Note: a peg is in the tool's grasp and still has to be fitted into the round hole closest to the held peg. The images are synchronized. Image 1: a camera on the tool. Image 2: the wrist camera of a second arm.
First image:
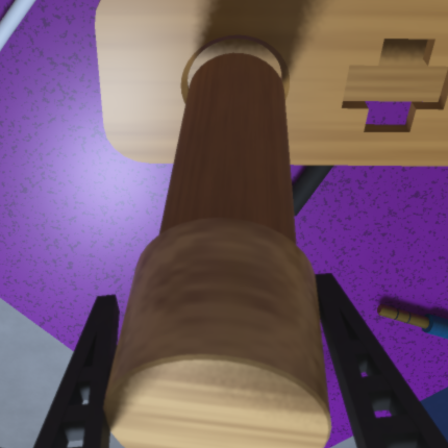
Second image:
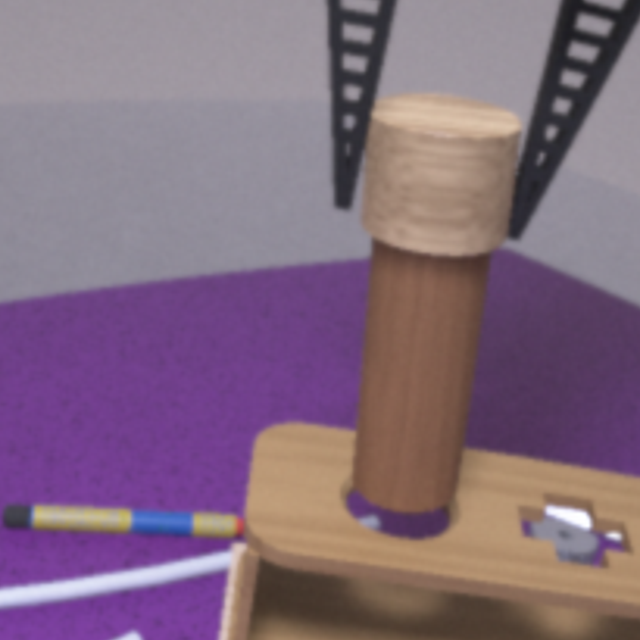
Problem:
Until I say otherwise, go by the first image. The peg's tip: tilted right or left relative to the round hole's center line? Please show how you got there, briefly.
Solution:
Tip at x=236, y=94
50 mm back along its center line: x=229, y=204
If it were straight, that would be at x=251, y=204
The difference has a component of 21.6 px left
At about 4.51 px/mm, that's 21.6 / 4.51 = 4.8 mm
Its back end leans asin(4.8 / 50) = 6° that way, so its tip points right
Answer: right
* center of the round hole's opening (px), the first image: x=235, y=86
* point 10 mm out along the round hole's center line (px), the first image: x=237, y=102
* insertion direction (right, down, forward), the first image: [-0.01, -0.57, 0.82]
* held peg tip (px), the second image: x=404, y=485
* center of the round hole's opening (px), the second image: x=400, y=501
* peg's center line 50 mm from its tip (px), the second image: x=424, y=315
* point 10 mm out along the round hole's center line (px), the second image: x=407, y=471
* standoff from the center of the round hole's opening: 5.3 mm
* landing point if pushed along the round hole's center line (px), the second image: x=400, y=501
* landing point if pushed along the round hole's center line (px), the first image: x=235, y=85
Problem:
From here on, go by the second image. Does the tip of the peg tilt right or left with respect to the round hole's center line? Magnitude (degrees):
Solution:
right, 5°
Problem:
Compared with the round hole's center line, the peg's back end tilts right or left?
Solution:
left
